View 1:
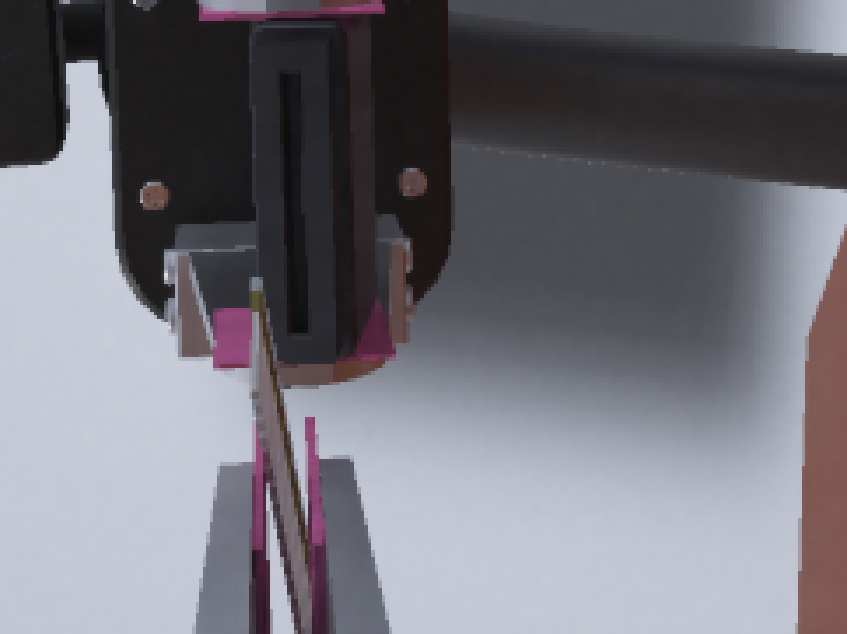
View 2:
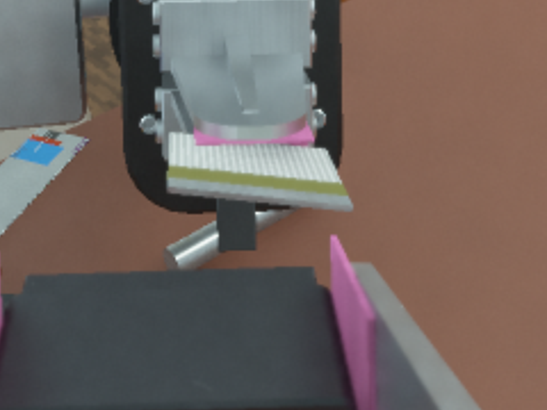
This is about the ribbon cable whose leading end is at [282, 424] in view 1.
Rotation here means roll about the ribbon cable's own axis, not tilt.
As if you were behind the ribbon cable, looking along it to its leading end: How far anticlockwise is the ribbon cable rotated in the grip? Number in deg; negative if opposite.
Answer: 8
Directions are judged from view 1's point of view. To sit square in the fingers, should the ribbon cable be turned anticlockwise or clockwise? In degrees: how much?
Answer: Clockwise, 8°
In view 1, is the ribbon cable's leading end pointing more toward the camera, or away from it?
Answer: Away
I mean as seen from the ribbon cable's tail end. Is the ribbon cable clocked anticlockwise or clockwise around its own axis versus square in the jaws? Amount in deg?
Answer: Anticlockwise, 8°
